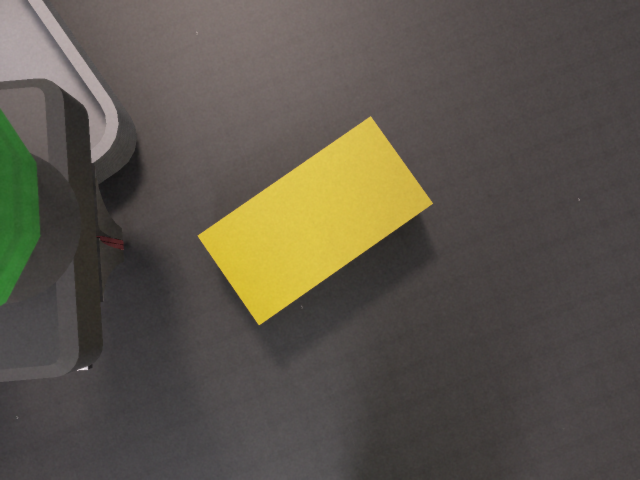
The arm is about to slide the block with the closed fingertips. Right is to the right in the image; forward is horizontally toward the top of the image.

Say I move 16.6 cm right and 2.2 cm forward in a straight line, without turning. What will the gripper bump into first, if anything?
The block
